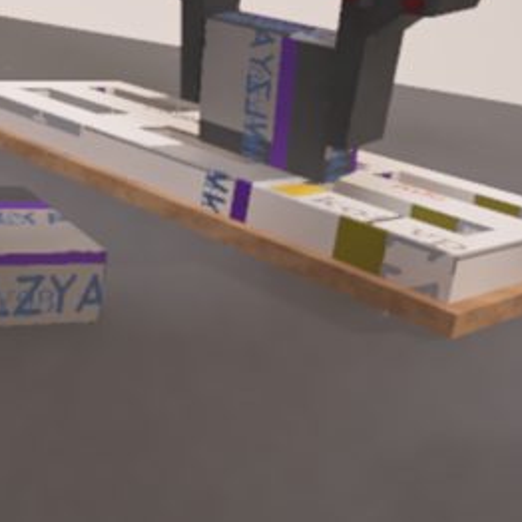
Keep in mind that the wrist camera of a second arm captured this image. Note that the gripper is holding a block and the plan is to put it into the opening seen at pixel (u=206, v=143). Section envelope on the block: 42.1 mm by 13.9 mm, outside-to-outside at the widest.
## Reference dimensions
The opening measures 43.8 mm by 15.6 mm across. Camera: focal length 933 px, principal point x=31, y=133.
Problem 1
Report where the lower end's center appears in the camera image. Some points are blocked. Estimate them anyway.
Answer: x=272, y=157
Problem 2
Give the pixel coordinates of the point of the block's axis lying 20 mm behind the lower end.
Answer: x=279, y=86
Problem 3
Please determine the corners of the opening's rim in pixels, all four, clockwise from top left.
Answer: x=135, y=127, x=170, y=125, x=283, y=161, x=247, y=164
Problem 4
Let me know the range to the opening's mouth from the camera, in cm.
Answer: 27.9 cm
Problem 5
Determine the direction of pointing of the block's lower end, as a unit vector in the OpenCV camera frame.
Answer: [0.00, 0.95, 0.33]
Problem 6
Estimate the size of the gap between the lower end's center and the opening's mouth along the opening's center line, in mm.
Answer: 2.8 mm
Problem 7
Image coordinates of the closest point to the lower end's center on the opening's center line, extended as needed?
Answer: x=207, y=134
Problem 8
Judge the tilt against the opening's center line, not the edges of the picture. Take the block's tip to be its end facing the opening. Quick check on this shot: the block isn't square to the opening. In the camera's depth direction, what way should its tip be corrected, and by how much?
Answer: Toward the camera, 8°
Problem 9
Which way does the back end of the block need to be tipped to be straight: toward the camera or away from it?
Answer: The back end needs to be tipped away from the camera.
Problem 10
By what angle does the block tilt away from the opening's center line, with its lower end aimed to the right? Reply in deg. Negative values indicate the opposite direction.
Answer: 5
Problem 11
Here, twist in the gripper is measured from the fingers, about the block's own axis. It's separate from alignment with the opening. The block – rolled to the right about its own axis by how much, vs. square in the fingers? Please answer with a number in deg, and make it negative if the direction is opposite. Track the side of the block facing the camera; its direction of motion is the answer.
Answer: 0
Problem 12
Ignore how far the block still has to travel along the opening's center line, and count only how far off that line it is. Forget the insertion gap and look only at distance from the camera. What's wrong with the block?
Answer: Too close to the camera.
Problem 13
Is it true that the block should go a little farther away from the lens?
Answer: Yes
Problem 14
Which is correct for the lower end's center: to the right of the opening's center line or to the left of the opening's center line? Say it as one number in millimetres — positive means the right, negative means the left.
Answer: 18.7
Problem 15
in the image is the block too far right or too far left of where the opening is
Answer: too far right
